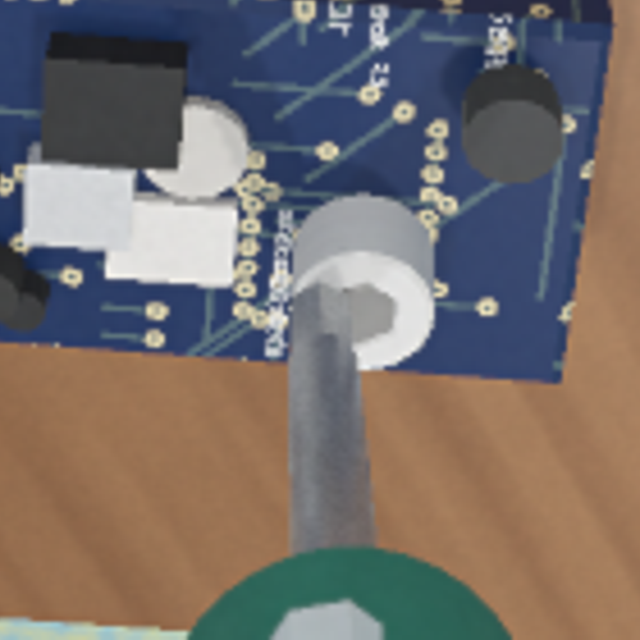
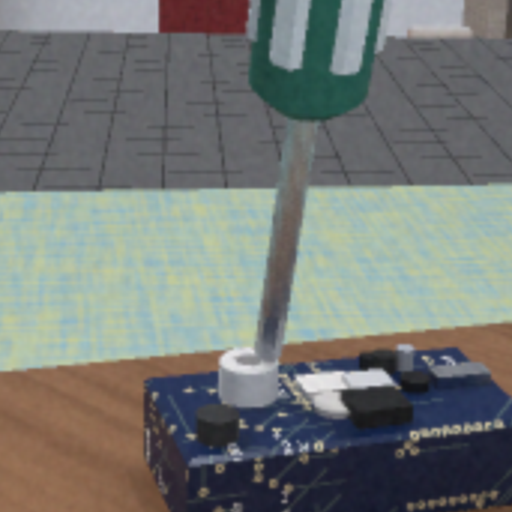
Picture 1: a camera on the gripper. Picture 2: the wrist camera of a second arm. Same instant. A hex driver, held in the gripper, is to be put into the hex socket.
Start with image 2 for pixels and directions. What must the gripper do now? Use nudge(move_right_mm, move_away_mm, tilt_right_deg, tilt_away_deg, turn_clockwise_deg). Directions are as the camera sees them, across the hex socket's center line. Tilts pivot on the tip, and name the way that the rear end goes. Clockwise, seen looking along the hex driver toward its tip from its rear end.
nudge(-2.9, -0.2, -5, 21, 5)
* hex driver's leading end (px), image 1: (319, 312)
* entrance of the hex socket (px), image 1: (361, 315)
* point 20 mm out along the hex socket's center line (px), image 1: (354, 545)
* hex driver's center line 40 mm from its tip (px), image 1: (337, 595)
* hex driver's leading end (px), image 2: (267, 354)
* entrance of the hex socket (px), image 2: (249, 359)
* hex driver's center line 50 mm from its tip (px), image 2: (305, 100)
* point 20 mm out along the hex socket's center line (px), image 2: (252, 243)
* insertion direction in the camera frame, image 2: [-0.03, 0.95, 0.31]
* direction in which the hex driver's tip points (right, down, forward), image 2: [-0.10, 0.77, 0.63]
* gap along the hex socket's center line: 0.8 mm
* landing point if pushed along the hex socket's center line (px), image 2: (267, 359)
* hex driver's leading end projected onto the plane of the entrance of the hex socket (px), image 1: (320, 304)
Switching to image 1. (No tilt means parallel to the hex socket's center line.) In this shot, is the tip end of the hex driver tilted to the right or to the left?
It's tilted to the left.
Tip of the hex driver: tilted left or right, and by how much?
Left by 2.6°
